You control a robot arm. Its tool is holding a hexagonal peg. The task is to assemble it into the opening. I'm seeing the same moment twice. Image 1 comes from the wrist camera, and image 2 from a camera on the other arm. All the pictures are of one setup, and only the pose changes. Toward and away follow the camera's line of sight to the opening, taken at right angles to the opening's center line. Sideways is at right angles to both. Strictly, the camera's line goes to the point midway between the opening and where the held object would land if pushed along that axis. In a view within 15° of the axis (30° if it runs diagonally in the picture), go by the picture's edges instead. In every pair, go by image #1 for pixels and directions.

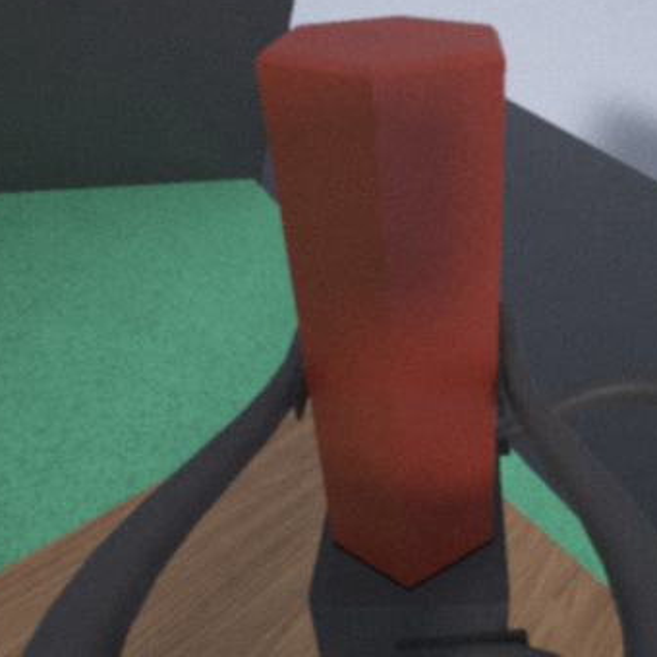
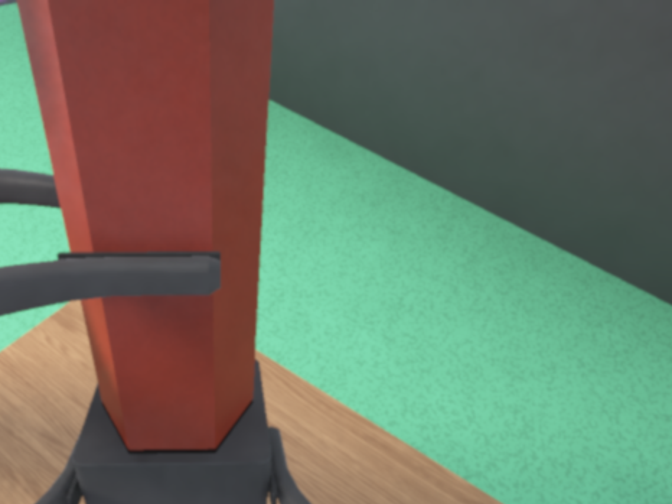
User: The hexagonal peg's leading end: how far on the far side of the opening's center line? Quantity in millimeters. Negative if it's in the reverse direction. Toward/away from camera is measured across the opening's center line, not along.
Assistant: 0.0

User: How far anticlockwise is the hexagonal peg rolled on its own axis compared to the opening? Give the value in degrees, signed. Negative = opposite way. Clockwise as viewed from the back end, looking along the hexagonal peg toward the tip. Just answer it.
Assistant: 0

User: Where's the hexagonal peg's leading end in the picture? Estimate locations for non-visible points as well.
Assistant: (415, 501)

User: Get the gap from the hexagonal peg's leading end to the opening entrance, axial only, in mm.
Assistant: 0.2

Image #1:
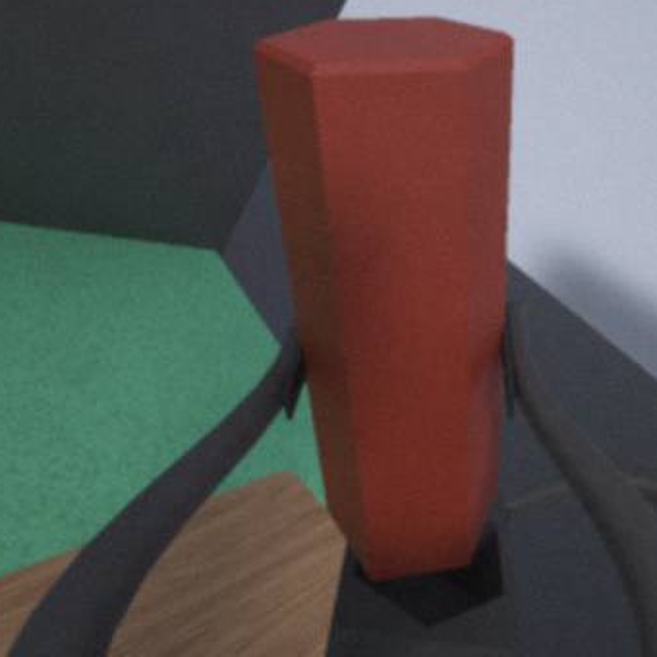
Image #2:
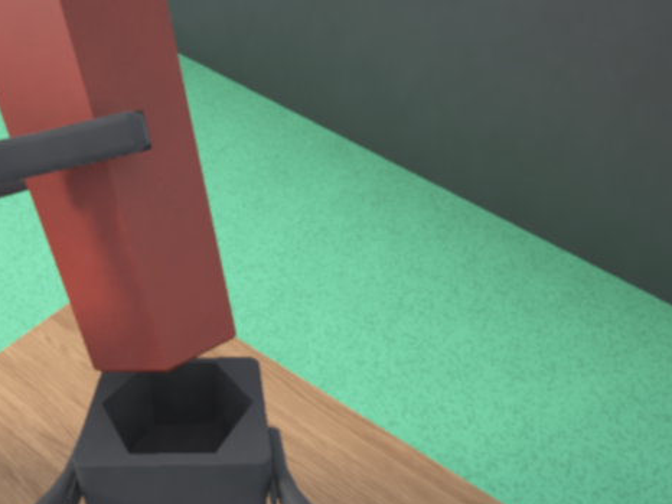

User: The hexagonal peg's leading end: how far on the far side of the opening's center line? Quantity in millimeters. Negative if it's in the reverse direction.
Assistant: -3.3

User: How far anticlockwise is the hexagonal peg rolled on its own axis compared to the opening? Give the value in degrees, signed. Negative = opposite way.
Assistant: -22

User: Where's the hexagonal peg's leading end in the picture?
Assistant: (414, 501)

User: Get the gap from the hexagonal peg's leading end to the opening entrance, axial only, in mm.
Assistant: 15.6

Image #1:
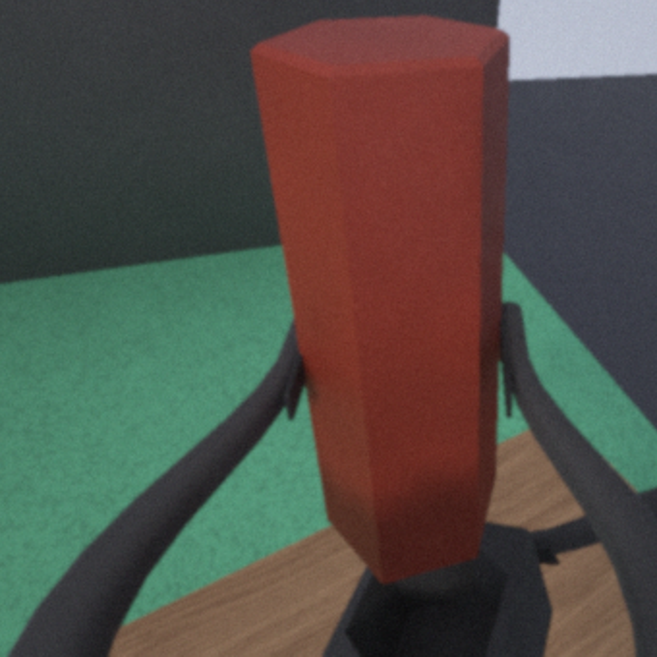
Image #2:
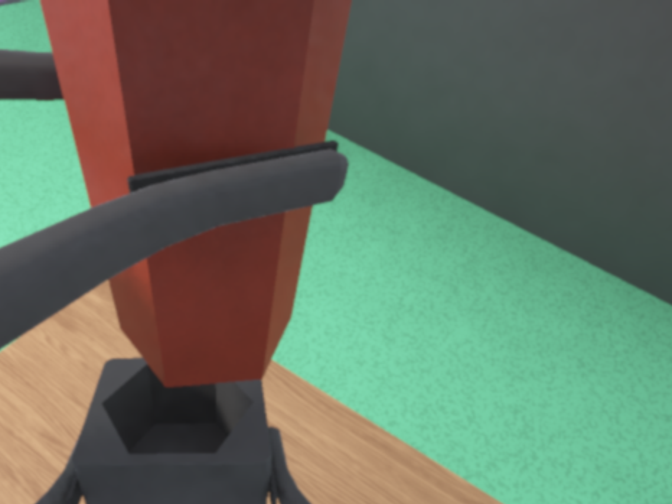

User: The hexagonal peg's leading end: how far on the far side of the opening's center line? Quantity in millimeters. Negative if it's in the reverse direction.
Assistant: 6.1

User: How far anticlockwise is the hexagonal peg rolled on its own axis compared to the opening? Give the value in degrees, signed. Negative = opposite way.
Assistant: 5

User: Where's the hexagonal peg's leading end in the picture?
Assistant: (414, 501)

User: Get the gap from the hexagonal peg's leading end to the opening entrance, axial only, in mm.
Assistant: 24.5
